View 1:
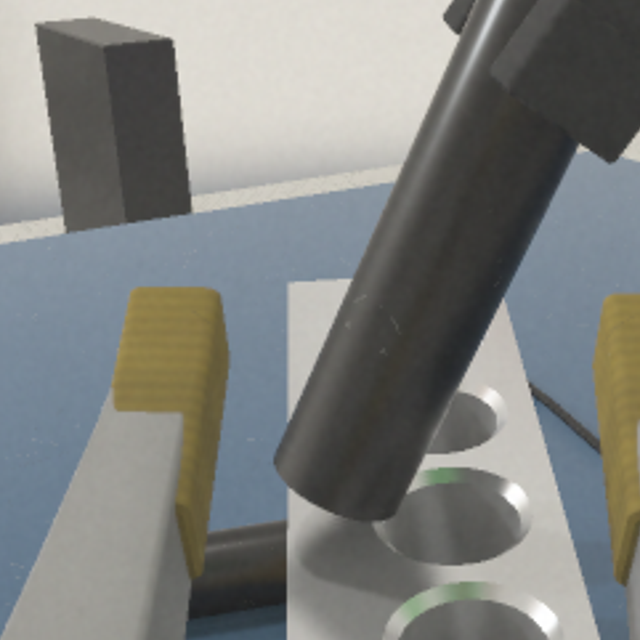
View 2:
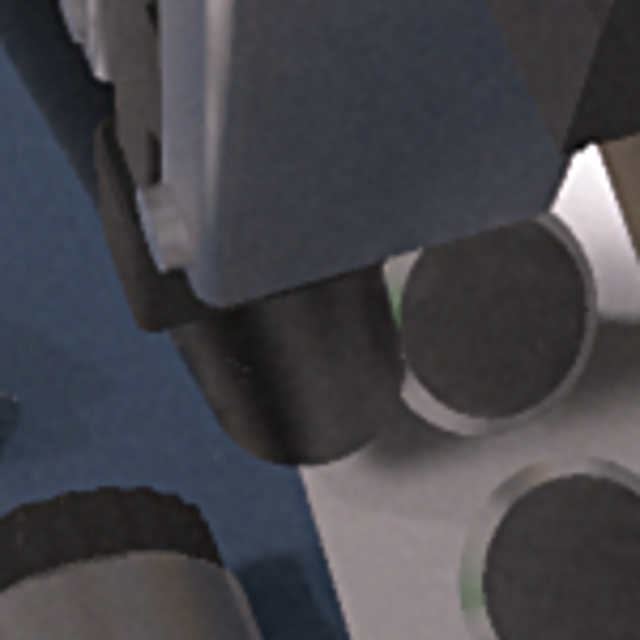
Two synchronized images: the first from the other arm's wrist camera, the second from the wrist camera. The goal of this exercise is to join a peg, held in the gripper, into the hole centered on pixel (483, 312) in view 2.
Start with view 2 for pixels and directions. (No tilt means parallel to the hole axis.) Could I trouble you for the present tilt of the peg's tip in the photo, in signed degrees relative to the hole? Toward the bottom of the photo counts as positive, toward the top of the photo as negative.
+19°

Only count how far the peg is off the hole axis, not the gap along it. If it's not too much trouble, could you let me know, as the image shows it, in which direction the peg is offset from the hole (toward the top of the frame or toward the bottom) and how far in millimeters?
Toward the bottom of the frame, 10.5 mm

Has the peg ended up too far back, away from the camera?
Yes

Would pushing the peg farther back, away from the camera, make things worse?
Yes

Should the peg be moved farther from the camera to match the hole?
No

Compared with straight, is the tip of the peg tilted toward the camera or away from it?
The tip is tilted 19° away from the camera.

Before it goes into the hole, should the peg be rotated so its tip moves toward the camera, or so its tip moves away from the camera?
It should be rotated so its tip moves toward the camera.
